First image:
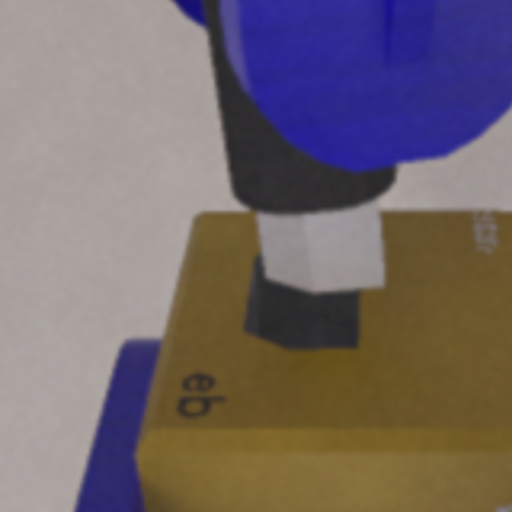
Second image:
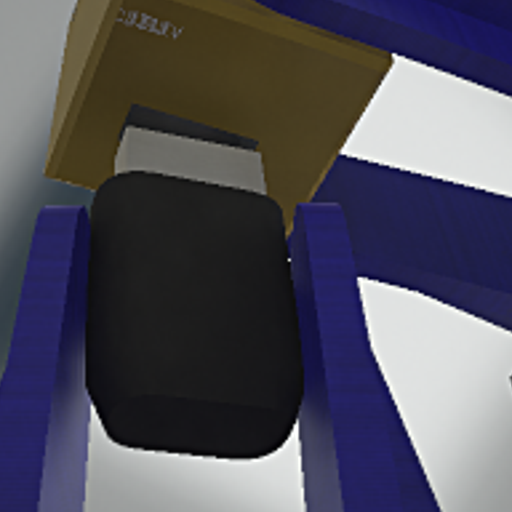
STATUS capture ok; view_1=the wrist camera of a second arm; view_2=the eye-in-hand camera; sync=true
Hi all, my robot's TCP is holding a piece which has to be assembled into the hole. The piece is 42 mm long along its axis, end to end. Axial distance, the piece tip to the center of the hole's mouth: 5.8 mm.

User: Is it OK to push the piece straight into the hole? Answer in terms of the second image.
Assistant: Not yet. Swing the piece's tail end 2 degrees to the left and 5 degrees nearer to the camera, pivoting on its leading end. Roll it 4 degrees clockwise, as seen from its tail end. Move the piece 2 mm further from the camera. Then guide it straight in.
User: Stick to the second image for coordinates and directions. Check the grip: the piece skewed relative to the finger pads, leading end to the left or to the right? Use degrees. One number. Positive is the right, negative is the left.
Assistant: -3
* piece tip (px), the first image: [322, 233]
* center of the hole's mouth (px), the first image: [304, 291]
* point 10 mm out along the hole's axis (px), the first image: [300, 197]
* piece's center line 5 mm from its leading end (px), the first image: [317, 187]
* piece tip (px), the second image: [183, 164]
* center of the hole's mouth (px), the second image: [183, 150]
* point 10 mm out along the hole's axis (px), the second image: [183, 195]
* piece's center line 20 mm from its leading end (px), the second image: [190, 277]
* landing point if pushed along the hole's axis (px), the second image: [183, 139]
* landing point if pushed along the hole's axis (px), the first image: [323, 286]
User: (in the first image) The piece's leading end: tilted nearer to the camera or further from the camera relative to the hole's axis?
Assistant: further
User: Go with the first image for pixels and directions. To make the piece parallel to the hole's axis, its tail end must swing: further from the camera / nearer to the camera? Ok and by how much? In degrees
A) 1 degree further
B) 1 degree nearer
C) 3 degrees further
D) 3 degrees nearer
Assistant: C
